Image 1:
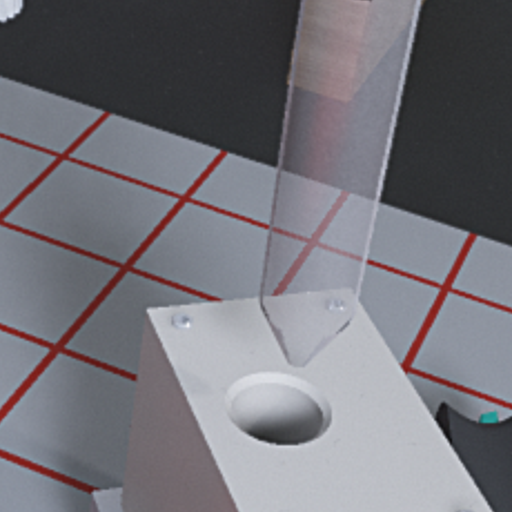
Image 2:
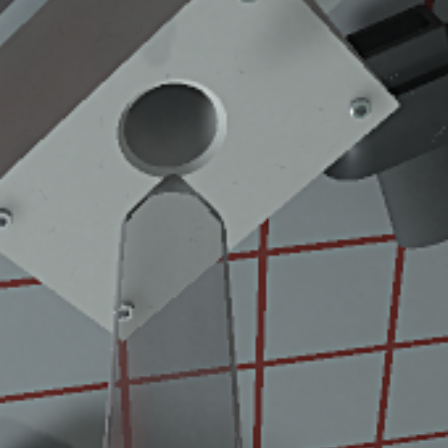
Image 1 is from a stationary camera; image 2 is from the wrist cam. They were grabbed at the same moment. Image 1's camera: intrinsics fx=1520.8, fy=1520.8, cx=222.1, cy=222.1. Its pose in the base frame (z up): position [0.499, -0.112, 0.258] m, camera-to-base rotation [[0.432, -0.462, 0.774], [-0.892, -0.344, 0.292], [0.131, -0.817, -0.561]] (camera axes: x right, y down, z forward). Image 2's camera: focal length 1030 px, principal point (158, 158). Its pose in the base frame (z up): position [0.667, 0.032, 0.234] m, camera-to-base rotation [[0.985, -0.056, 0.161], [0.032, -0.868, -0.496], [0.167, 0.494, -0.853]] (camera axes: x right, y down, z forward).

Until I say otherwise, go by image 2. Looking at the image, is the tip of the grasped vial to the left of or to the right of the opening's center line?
Left
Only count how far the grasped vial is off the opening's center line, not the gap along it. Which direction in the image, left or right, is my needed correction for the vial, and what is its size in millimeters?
Right, 3 mm
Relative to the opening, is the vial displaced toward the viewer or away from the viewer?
Away from the viewer
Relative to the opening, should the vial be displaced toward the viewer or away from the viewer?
Toward the viewer
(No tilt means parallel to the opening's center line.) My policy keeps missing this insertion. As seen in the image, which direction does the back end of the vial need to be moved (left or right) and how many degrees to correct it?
Right, 10 degrees
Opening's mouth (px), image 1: (278, 407)
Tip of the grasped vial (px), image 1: (297, 358)
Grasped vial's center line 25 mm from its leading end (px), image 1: (315, 257)
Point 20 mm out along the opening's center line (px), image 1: (296, 320)
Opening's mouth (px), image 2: (172, 129)
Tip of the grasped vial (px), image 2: (173, 184)
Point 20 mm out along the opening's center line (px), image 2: (195, 189)
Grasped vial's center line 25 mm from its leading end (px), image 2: (173, 280)
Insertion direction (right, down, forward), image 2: [-0.17, -0.49, 0.85]
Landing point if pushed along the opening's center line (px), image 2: (158, 142)
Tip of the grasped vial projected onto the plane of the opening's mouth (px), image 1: (284, 420)
